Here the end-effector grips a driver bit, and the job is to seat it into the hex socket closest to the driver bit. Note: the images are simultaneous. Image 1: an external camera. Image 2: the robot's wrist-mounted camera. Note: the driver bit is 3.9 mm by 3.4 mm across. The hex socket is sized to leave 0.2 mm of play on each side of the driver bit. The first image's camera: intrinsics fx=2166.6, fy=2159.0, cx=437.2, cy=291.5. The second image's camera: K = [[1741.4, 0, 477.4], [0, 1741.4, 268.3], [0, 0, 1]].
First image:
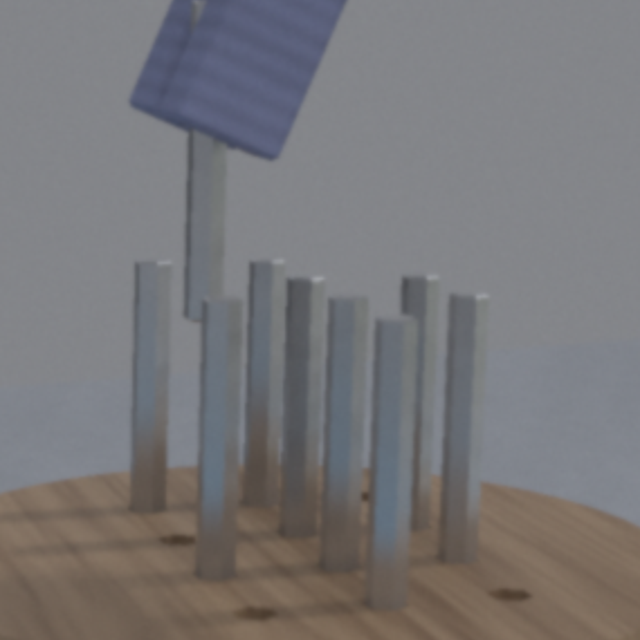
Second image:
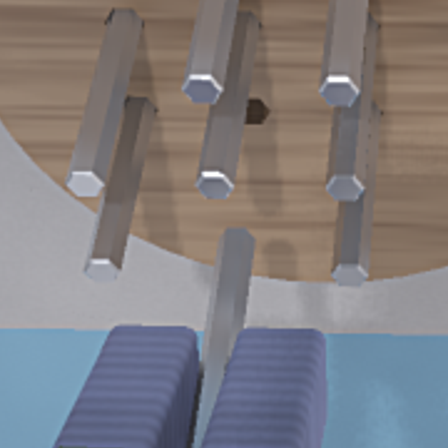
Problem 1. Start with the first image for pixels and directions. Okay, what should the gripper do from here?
Shift the driver bit 2 mm to the left. Then push it straight in.
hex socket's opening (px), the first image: x=179, y=540
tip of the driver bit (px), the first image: x=202, y=319
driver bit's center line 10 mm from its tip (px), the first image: x=205, y=218
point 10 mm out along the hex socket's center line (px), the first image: x=182, y=441
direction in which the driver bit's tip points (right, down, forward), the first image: [-0.04, 0.99, 0.15]
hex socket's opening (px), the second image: x=251, y=111
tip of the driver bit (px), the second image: x=237, y=237
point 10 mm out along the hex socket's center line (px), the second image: x=242, y=169
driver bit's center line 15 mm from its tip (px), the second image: x=222, y=343
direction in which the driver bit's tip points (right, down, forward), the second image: [0.00, -0.71, 0.71]
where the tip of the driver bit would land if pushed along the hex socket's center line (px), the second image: x=258, y=101
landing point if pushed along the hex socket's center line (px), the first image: x=197, y=541
